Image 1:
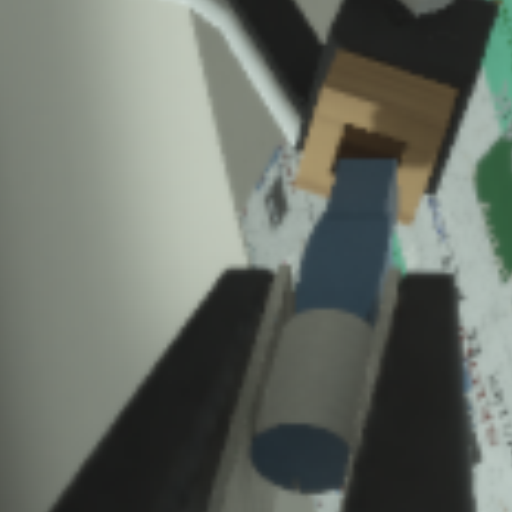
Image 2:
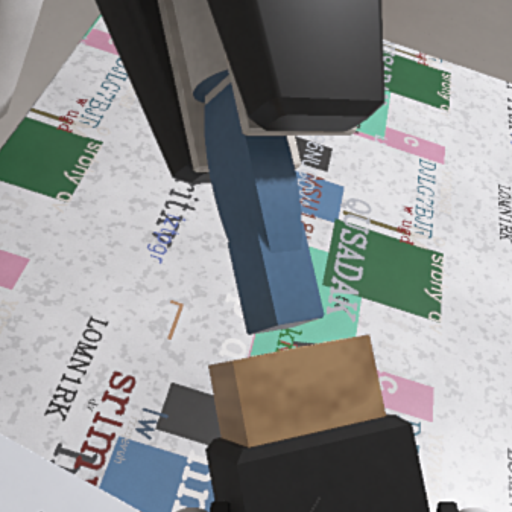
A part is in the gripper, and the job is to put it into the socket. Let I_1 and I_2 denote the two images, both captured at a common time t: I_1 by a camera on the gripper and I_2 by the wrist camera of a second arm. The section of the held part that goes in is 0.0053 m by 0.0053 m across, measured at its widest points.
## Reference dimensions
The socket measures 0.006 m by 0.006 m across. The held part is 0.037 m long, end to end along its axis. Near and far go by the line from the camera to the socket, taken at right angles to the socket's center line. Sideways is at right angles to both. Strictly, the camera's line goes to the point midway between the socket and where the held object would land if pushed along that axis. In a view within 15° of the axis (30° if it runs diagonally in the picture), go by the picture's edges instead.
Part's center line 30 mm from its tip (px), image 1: (318, 396)
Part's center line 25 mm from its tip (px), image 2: (229, 72)
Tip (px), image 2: (285, 326)

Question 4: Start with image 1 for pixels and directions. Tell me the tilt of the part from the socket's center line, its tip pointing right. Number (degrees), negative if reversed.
-3

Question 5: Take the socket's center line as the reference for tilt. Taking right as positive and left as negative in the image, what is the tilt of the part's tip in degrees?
-3°
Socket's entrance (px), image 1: (367, 158)
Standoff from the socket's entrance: 2.1 mm
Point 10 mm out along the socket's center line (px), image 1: (345, 219)
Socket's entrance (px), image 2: (283, 350)
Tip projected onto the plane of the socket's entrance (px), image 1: (374, 168)
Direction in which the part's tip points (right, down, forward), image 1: [0.01, -0.54, 0.84]
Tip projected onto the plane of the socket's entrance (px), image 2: (290, 349)
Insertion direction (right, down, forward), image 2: [0.19, 0.98, -0.09]

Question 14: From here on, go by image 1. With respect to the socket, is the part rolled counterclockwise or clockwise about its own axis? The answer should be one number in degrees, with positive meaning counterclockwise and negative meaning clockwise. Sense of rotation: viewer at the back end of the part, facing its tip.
19

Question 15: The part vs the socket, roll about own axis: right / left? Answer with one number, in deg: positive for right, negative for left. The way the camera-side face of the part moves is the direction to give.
-19

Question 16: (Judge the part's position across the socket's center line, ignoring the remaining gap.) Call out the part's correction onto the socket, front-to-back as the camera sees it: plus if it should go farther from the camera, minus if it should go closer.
-0.8 mm

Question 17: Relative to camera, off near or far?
Far
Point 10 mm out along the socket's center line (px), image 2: (262, 242)
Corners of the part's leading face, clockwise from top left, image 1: (340, 156), (396, 157), (400, 204), (345, 203)
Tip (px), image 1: (370, 181)

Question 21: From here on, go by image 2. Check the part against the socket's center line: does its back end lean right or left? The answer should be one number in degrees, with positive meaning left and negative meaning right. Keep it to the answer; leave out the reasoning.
2
